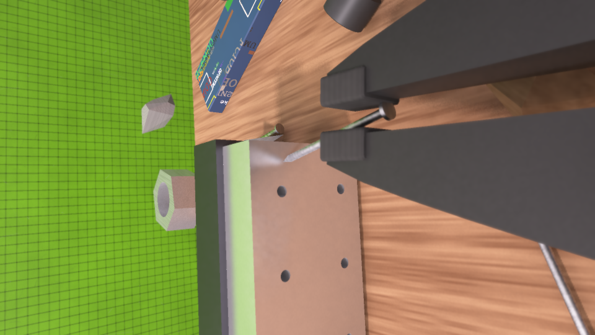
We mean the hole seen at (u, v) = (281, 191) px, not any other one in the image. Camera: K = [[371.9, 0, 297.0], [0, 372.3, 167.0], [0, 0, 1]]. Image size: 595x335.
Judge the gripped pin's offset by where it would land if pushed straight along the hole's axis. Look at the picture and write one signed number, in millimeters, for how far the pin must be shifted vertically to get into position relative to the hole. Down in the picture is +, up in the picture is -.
+9.6 mm

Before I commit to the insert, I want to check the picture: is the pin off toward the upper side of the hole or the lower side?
It's off toward the upper side in the picture.

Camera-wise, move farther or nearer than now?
Nearer

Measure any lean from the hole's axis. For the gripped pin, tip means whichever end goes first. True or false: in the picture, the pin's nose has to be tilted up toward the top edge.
True

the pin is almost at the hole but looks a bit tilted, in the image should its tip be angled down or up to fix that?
its tip should be angled up.

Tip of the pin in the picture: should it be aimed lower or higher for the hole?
higher
